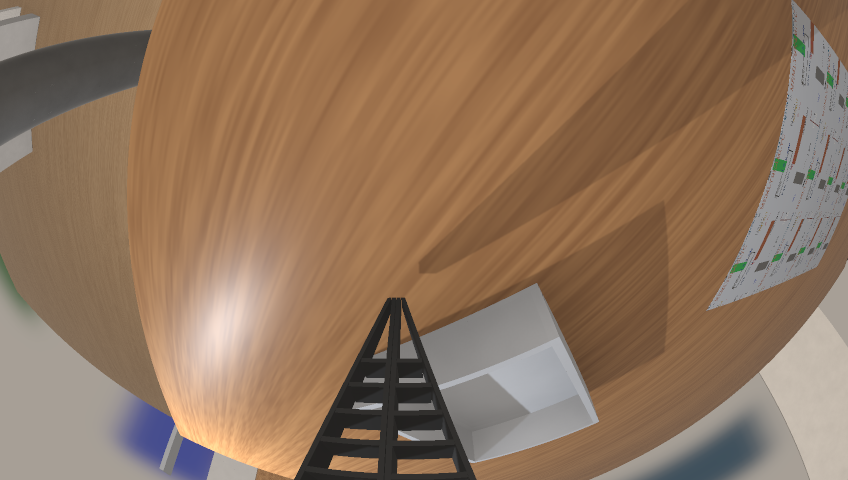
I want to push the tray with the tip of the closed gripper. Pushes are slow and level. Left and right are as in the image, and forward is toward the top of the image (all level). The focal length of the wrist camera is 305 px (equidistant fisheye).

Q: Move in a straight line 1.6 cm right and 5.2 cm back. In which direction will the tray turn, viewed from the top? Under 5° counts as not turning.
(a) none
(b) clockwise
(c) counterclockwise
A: c
